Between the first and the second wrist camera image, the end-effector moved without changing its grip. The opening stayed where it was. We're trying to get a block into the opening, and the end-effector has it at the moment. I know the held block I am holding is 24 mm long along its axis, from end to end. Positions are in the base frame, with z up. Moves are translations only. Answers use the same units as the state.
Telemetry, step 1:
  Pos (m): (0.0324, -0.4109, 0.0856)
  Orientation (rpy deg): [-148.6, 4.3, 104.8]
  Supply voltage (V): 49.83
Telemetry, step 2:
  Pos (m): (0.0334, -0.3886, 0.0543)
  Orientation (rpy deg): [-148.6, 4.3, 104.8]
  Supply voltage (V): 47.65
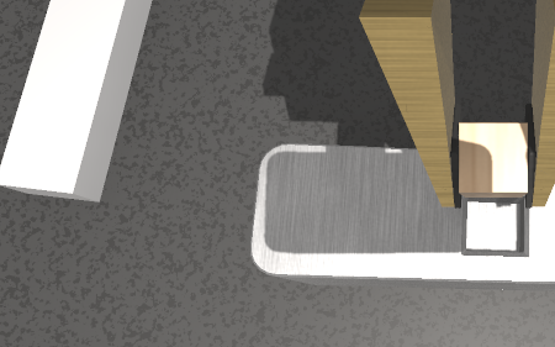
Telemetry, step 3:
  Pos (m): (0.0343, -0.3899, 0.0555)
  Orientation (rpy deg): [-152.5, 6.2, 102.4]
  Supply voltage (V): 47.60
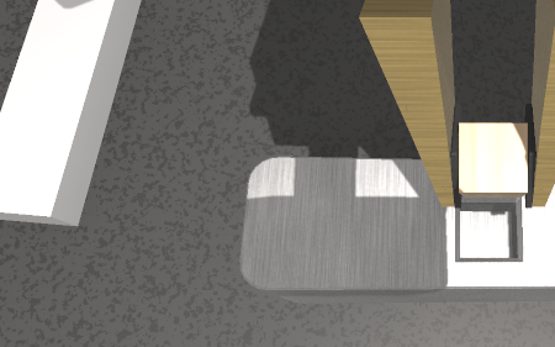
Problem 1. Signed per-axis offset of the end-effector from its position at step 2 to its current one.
(0.0009, -0.0013, 0.0012)

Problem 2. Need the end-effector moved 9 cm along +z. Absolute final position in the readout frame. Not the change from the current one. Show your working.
Now at (0.0343, -0.3899, 0.0555)
Move by (0.0000, 0.0000, 0.0900)
x: 0.0343 + 0.0000 = 0.0343
y: -0.3899 + 0.0000 = -0.3899
z: 0.0555 + 0.0900 = 0.1455
Answer: (0.0343, -0.3899, 0.1455)

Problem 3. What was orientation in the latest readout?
[-152.5, 6.2, 102.4]
